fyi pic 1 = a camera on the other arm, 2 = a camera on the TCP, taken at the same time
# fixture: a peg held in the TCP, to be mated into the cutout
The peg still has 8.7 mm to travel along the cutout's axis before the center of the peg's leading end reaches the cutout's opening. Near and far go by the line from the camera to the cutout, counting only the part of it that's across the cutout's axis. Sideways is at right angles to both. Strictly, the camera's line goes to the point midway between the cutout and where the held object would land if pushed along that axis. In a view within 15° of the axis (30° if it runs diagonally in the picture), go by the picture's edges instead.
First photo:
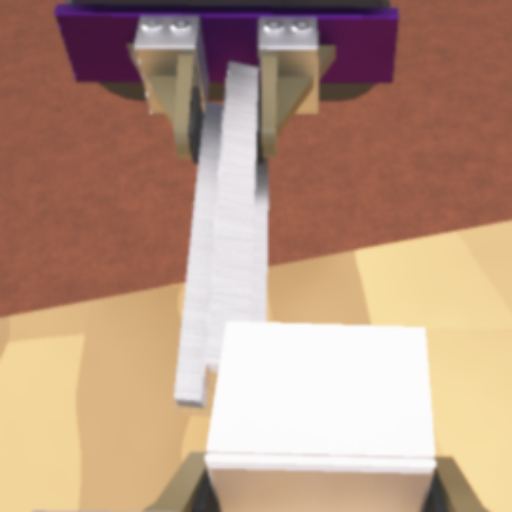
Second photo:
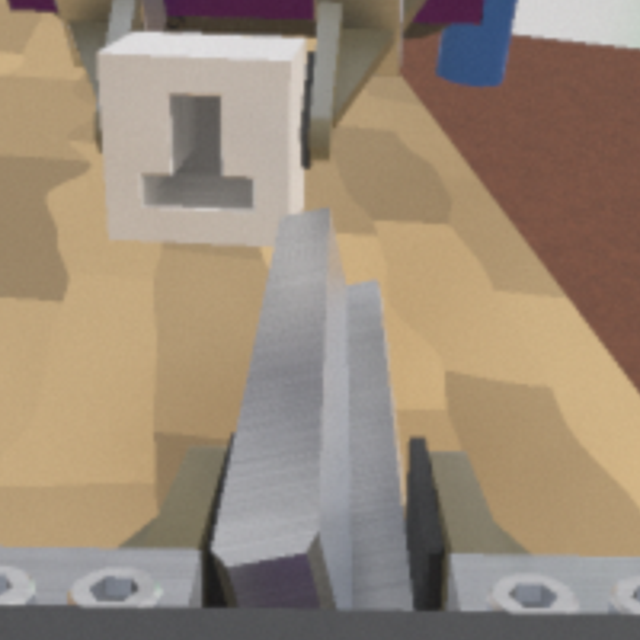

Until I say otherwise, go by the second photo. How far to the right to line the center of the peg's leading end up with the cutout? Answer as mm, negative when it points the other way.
-26
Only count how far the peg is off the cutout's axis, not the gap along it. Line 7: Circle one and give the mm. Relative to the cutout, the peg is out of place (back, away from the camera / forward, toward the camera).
Back, away from the camera, 5 mm
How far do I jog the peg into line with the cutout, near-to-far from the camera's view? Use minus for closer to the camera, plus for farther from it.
-5 mm
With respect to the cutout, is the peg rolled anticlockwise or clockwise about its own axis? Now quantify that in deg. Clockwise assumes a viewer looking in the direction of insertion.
anticlockwise, 13°
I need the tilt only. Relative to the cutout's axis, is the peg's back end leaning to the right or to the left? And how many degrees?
right, 2°
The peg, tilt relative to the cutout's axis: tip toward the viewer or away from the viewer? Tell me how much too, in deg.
away, 4°
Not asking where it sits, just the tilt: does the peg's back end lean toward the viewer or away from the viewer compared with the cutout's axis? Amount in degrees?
toward, 4°
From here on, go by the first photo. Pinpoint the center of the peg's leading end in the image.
(222, 396)
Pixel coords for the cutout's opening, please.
(325, 385)
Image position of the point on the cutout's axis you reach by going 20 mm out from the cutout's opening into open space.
(328, 305)
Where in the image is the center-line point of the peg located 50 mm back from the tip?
(231, 229)
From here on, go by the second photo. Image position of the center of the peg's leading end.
(317, 265)
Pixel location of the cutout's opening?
(196, 153)
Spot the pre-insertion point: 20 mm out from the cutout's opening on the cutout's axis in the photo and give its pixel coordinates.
(172, 183)
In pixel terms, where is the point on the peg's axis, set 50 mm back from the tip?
(309, 375)
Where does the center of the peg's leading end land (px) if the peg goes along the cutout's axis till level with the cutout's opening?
(321, 248)
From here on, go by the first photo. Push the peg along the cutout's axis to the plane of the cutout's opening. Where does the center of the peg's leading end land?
(217, 431)
